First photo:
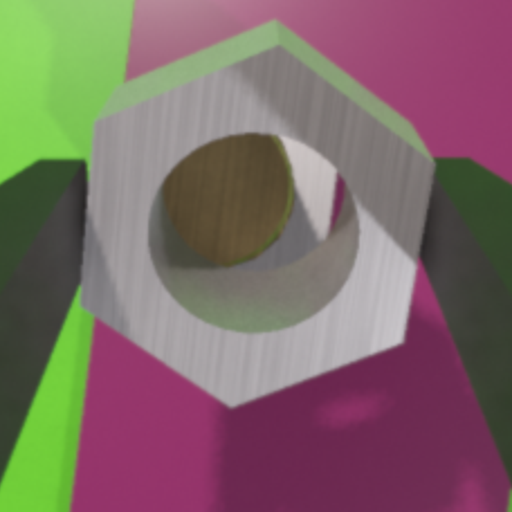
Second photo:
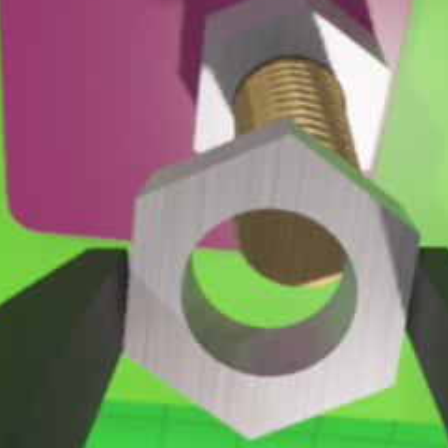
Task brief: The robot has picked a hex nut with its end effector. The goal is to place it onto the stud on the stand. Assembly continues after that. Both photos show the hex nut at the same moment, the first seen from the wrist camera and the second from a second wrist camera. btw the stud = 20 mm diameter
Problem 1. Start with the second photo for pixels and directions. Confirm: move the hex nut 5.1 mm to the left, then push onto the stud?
Not yet. That move goes the wrong way. Tilt the hex nut's rear end 18° away from the viewer, pivoting on its leading end. Shift the hex nut 5.1 mm to the right. Then slide it straight on.
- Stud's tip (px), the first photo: [211, 186]
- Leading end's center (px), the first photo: [253, 185]
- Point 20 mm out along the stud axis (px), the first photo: [196, 182]
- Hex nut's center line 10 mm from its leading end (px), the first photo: [253, 213]
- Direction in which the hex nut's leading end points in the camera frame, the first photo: [-0.01, -0.31, 0.95]
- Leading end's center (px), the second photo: [268, 255]
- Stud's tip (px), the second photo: [304, 233]
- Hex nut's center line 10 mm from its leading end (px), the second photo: [269, 277]
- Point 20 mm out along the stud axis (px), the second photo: [315, 321]
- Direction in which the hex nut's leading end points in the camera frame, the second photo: [-0.01, -0.31, 0.95]
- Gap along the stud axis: 5.5 mm
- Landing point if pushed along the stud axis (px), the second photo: [267, 233]
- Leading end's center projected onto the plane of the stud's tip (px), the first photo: [255, 186]
